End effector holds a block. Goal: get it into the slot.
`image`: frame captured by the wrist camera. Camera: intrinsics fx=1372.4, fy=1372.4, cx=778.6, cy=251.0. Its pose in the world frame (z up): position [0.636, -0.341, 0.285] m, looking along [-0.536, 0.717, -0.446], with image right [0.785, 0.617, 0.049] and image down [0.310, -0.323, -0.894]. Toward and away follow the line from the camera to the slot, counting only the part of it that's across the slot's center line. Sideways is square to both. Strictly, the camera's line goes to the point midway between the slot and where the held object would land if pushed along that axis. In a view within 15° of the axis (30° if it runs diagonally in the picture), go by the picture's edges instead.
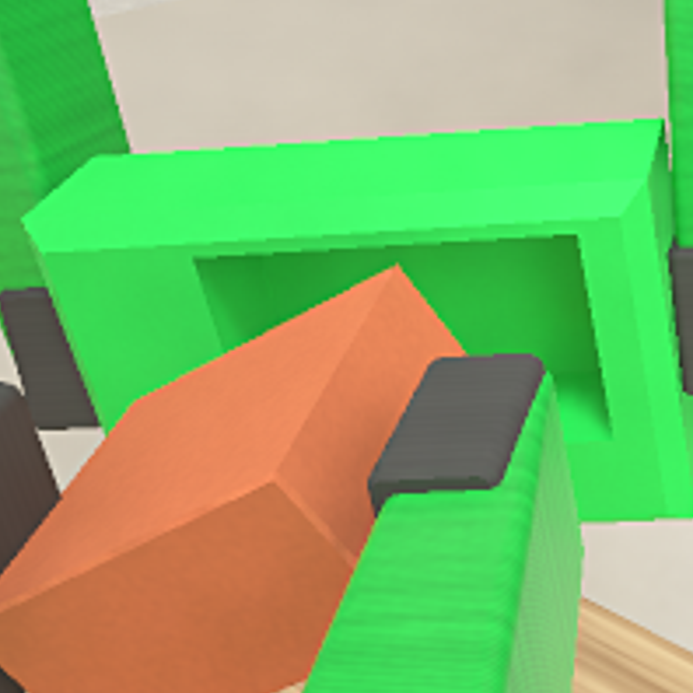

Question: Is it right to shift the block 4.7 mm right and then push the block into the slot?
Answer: No. Roll the block 24° clockwise, as seen from its back end. Then make that move, and slide it straight in.

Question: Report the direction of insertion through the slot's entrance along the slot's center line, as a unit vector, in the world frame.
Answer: [-0.59, 0.81, 0.03]

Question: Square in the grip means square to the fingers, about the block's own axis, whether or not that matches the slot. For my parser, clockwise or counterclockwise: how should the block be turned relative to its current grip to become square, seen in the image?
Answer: clockwise

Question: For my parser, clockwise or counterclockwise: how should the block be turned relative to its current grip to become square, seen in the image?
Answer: clockwise

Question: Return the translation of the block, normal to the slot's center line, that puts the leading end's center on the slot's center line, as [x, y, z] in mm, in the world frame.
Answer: [3.4, 2.5, -2.2]

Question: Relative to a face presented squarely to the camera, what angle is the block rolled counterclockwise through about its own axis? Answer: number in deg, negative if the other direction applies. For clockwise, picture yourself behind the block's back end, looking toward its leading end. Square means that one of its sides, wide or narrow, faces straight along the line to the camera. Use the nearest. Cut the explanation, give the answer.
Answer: -28

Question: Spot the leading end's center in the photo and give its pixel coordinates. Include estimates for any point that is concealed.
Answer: (320, 399)

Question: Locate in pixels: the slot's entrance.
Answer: (409, 352)

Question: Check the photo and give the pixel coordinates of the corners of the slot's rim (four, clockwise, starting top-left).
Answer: (192, 257), (577, 233), (614, 440), (258, 458)

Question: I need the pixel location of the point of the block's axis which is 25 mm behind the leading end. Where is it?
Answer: (197, 609)

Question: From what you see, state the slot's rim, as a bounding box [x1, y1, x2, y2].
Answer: [192, 233, 614, 458]

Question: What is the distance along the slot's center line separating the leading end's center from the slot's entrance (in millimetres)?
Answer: 11.4 mm

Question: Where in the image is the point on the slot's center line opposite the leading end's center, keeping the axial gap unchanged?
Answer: (372, 424)

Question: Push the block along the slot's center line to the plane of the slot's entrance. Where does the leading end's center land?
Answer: (361, 328)

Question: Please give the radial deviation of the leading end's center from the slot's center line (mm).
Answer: 4.7 mm
